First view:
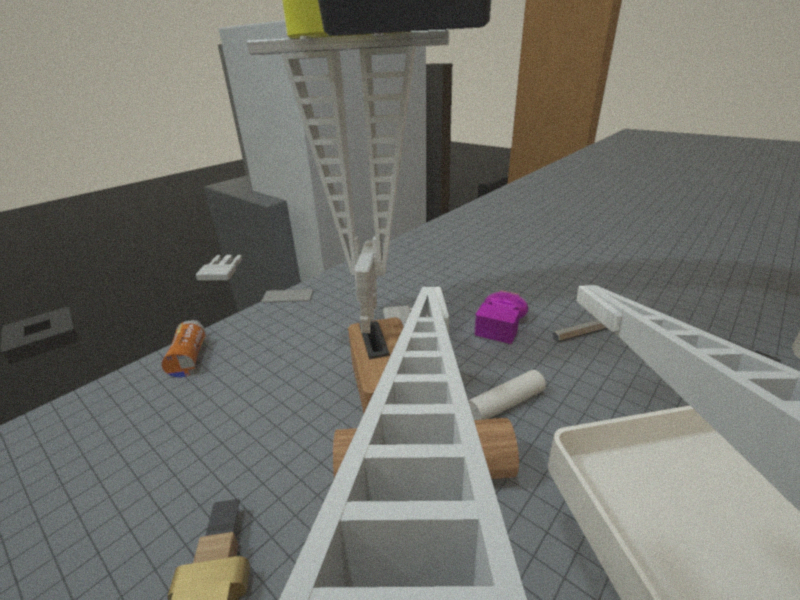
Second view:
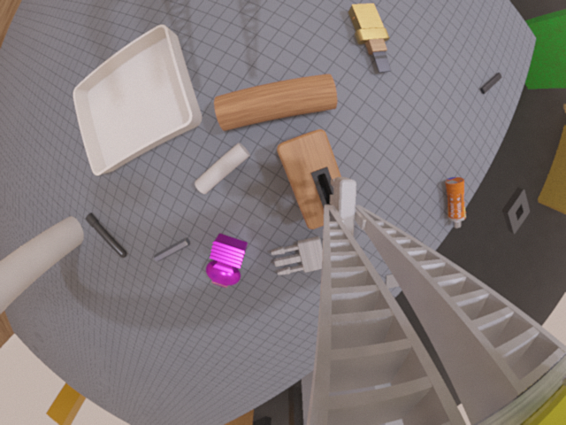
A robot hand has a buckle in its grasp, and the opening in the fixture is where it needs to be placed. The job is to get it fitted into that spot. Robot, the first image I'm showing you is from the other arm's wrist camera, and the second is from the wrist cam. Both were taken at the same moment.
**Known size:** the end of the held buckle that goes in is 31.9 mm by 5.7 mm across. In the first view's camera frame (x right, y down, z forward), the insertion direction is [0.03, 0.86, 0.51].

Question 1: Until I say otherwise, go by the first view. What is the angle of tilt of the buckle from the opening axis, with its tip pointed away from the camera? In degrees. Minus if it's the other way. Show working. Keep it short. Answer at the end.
If it were straight, the buckle would be seen about 57° from end-on
It's seen about 50° from end-on
Its rear end leans 57 - 50 = 7° towards the camera, so its tip points away from the camera
Answer: 7

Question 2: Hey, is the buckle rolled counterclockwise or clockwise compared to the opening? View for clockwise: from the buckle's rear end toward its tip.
clockwise
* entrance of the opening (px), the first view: (373, 337)
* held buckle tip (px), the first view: (369, 318)
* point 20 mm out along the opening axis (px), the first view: (371, 313)
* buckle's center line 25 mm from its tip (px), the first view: (368, 289)
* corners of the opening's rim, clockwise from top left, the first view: (364, 325), (374, 323), (383, 350), (373, 352)
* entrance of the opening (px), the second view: (327, 193)
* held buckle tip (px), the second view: (333, 199)
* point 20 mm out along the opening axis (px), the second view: (332, 200)
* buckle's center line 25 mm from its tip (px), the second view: (339, 205)
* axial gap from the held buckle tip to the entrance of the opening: 15.2 mm
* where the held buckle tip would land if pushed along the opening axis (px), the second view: (330, 194)
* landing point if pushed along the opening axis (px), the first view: (370, 336)

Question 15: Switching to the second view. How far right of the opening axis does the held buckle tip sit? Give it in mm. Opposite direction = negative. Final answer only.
2.2

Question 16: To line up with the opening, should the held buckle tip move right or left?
left
